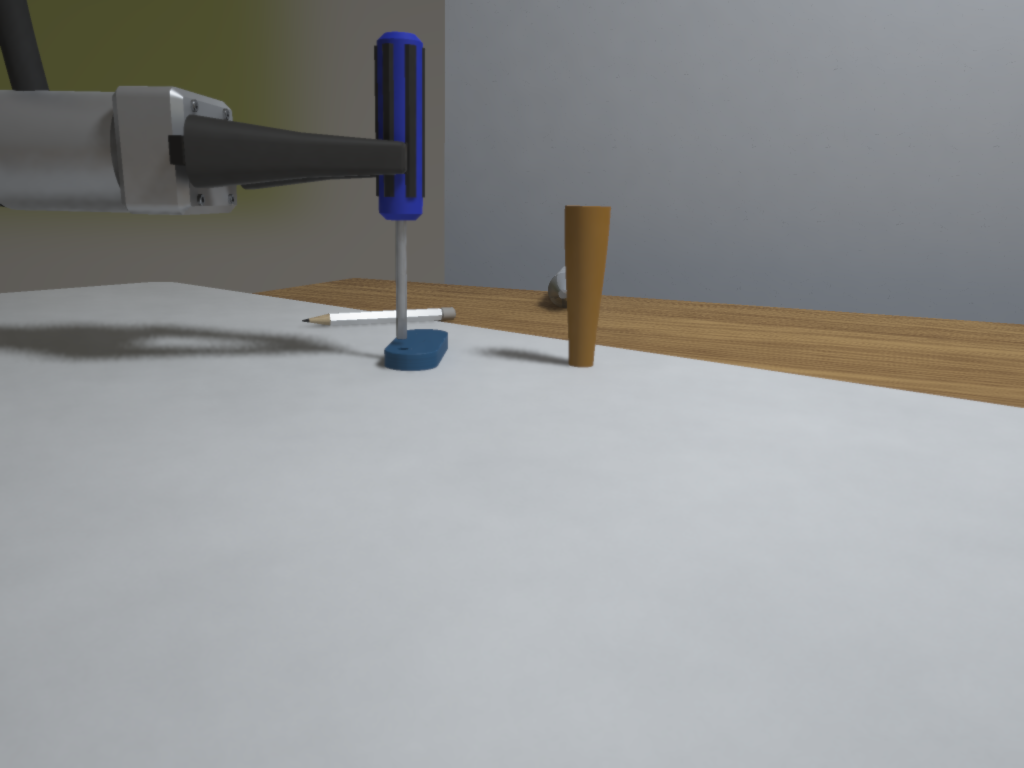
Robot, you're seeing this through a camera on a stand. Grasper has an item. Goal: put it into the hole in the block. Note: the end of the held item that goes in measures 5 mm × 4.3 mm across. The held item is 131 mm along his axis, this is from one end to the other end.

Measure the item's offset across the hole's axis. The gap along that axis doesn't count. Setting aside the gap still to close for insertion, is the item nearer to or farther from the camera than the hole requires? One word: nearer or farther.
farther
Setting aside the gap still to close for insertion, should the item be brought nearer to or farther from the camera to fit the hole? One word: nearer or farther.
nearer
